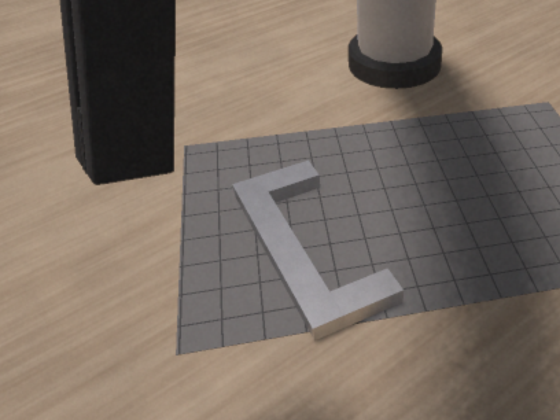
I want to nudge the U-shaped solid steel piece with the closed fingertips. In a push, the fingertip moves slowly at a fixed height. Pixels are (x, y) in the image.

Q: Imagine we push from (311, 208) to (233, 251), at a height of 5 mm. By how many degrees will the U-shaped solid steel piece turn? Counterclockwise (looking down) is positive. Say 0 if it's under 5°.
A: 31
